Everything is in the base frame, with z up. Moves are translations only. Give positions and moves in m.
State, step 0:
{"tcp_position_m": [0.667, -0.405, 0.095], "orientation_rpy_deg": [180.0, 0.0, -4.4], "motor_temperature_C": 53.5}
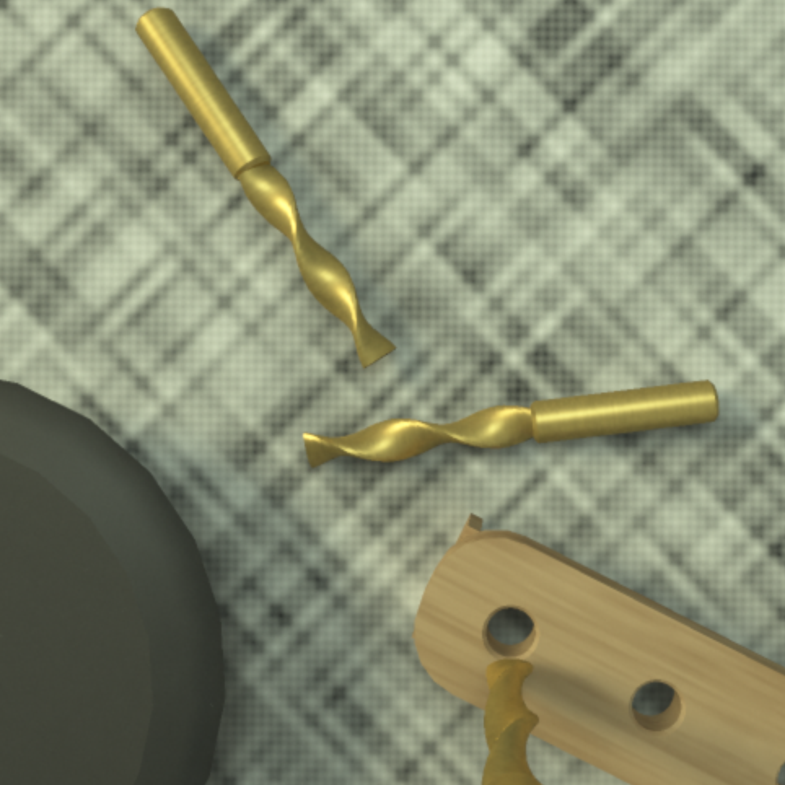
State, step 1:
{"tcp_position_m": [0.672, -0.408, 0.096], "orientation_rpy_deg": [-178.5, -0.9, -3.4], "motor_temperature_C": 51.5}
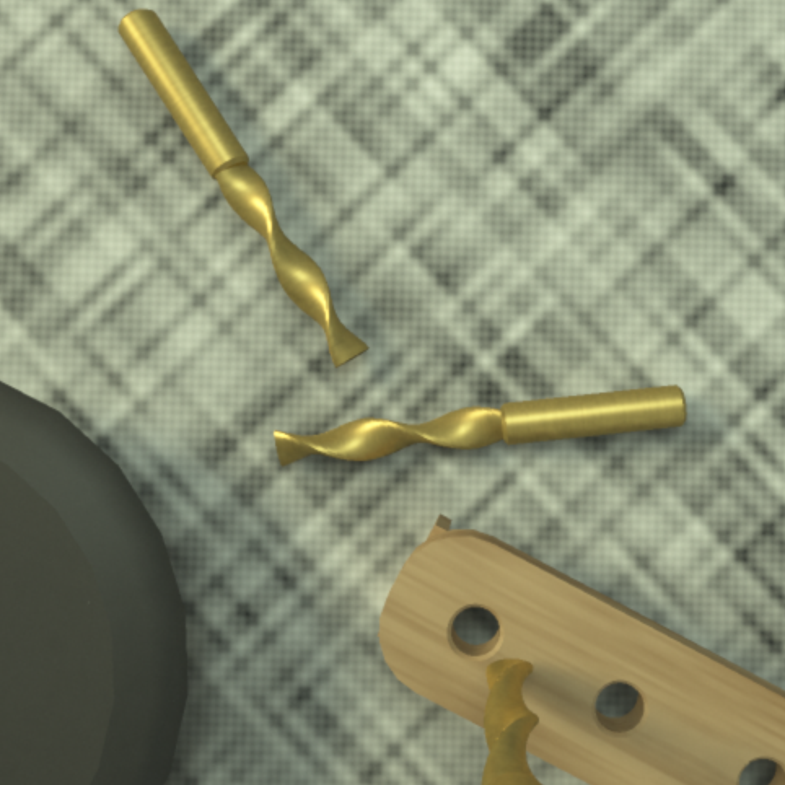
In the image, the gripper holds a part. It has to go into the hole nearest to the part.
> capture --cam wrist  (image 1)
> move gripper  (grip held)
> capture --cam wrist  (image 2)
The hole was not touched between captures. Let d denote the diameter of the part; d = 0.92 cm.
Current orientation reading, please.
[-178.5, -0.9, -3.4]
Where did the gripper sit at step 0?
[0.667, -0.405, 0.095]
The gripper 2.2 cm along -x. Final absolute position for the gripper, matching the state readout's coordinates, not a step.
[0.650, -0.408, 0.096]
